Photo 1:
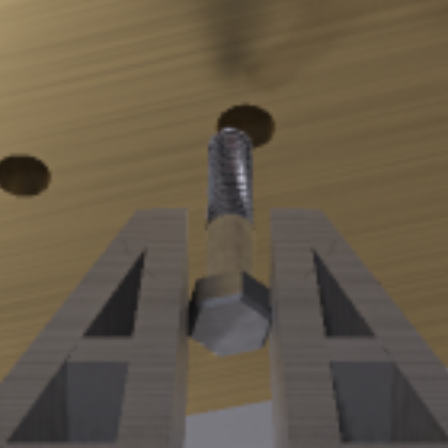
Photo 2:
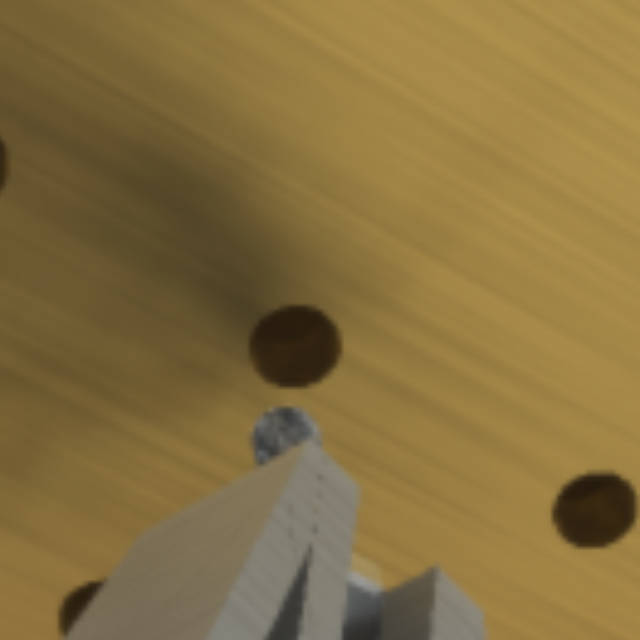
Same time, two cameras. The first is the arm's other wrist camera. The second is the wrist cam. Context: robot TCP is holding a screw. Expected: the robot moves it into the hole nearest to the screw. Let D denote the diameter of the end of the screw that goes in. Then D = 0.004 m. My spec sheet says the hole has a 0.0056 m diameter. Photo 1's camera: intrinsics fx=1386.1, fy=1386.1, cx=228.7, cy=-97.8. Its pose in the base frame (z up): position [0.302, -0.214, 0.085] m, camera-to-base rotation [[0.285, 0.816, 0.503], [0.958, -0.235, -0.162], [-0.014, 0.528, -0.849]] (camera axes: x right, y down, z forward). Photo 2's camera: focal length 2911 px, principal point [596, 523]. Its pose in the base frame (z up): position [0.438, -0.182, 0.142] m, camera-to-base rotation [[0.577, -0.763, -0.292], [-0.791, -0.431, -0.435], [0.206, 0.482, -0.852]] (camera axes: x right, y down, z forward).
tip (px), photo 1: [230, 144]
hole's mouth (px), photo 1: [245, 127]
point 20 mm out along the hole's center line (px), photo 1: [244, 289]
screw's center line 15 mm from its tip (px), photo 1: [230, 267]
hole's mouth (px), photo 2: [295, 347]
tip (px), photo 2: [285, 433]
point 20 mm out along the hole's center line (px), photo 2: [339, 506]
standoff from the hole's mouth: 0.006 m
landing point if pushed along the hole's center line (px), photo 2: [274, 391]
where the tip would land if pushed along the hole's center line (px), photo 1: [231, 104]
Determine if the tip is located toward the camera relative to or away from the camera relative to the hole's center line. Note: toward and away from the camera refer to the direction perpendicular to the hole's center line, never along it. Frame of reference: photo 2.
away
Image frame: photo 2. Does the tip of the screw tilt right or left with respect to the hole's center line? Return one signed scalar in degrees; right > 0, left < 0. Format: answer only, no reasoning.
1
